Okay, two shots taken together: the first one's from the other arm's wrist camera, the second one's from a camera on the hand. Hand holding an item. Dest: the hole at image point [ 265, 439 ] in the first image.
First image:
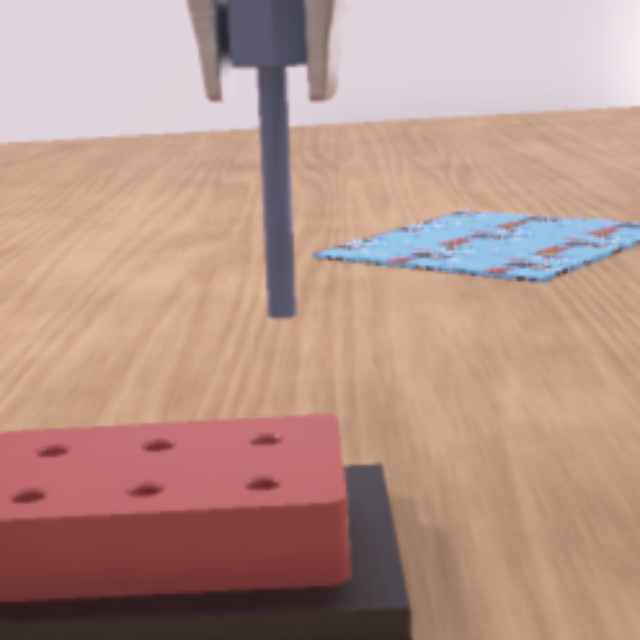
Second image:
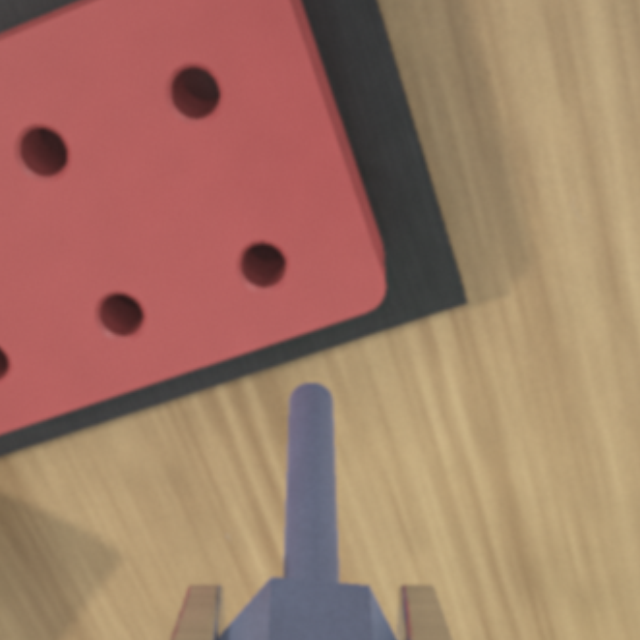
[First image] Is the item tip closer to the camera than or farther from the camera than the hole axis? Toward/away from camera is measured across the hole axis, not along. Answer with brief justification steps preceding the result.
The first image: tip at (282, 315), hole at (265, 439)
The second image: tip at (311, 402), hole at (194, 94)
Let g be the gap along the axis, d the offset away from the first image's camera, and s the offset to the right in the first image
s ≈ 5.4 mm
In the first image it looks 24.6 mm out along the axis: 0.94 g + 0.33 d = 24.6
In the second image it looks 32.7 mm across the axis (right is positive): -0.82 d + 0.57 s = 32.7
Solving: g = 38.9 mm, d = -36.1 mm
Answer: Closer

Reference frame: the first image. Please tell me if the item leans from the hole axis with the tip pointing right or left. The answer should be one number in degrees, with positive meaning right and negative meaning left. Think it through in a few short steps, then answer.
Tip at (282, 315)
50 mm back along its center line: (271, 69)
If it were straight, that would be at (266, 68)
The difference has a component of 4.8 px right
At about 5.08 px/mm, that's 4.8 / 5.08 = 0.9 mm
Its back end leans asin(0.9 / 50) = 1° that way, so its tip points left
Answer: -1

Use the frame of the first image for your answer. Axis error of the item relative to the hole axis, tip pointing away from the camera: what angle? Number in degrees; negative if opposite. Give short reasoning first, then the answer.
If it were straight, the item would be seen about 76° from end-on
It's seen about 74° from end-on
Its back end leans 76 - 74 = 2° closer to the camera, so its tip points farther from the camera
Answer: 2

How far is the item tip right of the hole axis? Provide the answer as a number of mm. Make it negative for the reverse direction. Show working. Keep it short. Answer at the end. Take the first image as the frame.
Tip at (282, 315), hole at (265, 439)
Gap along the axis ≈ 38.8 mm
Pushed straight in, it lands at (293, 495)
Its miss has a component of 24.3 px right
Scale that way ≈ 4.48 px/mm
Offset = 24.3 / 4.48 = 5.4 mm
Answer: 5.4

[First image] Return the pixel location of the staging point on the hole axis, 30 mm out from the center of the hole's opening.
(257, 316)

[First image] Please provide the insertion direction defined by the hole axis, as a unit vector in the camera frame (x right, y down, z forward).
[0.06, 0.99, 0.16]

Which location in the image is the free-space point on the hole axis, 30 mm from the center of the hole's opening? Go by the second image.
(166, 144)

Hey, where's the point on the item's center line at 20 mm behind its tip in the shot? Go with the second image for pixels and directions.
(311, 479)

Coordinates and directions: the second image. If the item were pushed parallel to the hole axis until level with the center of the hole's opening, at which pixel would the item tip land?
(318, 298)
